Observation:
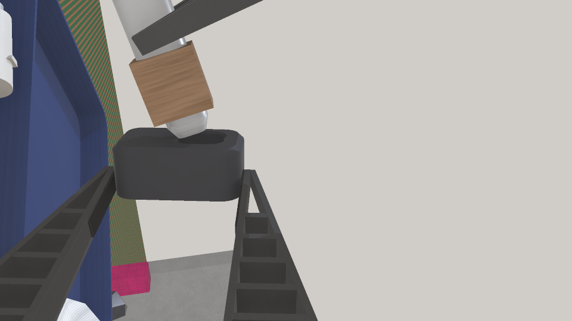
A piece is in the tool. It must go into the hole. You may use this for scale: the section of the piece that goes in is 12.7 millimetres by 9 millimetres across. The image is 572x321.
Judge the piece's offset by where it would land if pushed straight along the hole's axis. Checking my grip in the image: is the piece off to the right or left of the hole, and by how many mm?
Left, 2.4 mm
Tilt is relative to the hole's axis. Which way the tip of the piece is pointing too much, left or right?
It points too much to the right.
